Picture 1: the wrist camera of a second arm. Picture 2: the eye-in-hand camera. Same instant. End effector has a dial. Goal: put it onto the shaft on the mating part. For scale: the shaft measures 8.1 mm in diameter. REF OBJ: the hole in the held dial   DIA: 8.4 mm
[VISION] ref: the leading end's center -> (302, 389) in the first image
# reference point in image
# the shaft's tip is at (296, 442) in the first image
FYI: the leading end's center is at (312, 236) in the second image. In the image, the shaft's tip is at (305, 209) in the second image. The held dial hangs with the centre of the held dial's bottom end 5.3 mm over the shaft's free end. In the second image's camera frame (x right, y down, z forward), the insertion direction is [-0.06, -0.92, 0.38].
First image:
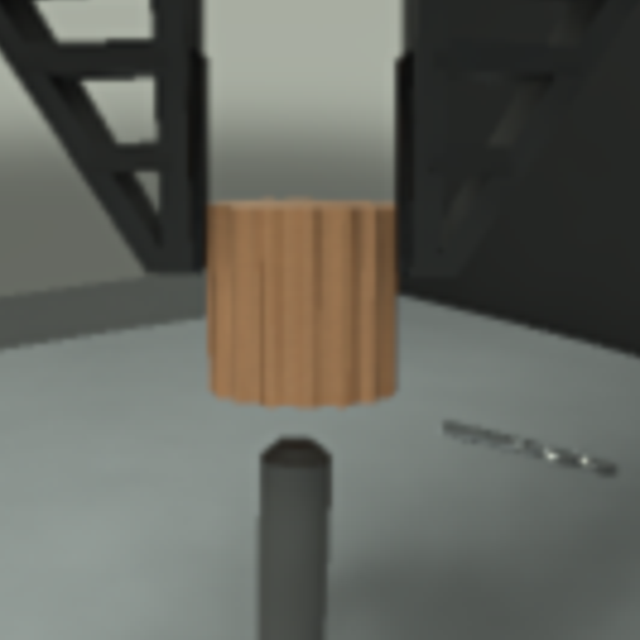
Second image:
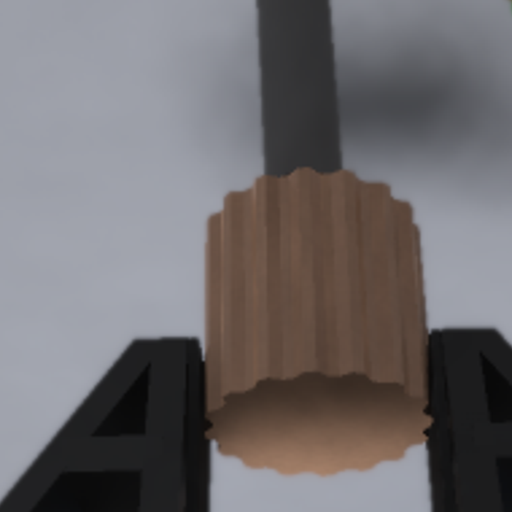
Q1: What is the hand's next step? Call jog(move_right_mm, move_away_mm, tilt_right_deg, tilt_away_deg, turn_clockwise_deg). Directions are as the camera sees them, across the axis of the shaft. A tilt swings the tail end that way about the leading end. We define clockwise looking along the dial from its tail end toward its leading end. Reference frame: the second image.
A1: jog(-0.5, 3.2, 1, 3, 0)
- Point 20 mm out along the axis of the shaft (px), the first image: (301, 263)
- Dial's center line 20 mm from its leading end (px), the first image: (302, 211)
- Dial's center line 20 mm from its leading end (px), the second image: (319, 419)
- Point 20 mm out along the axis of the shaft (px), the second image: (316, 388)
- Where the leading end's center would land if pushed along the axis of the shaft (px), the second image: (309, 190)
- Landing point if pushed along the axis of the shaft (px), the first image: (301, 433)
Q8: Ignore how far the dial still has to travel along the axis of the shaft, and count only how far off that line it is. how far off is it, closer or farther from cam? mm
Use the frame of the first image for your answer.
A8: farther, 3.2 mm
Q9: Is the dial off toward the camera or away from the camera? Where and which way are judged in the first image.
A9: away from the camera
